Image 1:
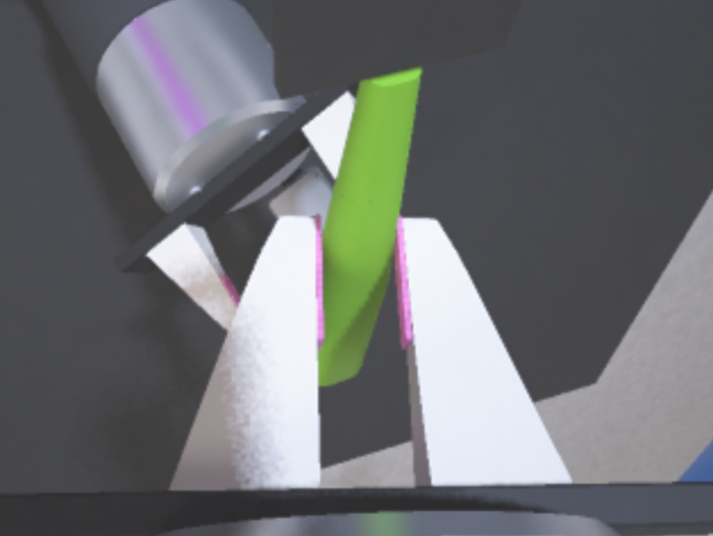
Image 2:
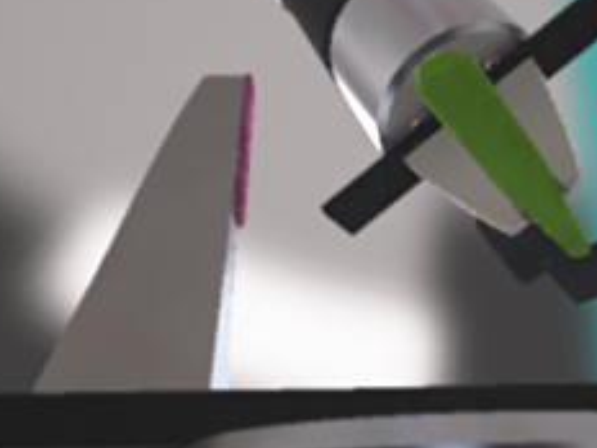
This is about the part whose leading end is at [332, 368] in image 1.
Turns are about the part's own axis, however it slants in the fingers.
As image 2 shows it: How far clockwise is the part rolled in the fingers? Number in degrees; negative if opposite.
19.7
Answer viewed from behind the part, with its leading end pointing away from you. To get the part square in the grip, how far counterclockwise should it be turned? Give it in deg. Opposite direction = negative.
-19.7
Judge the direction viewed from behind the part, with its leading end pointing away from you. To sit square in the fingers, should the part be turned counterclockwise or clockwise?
clockwise
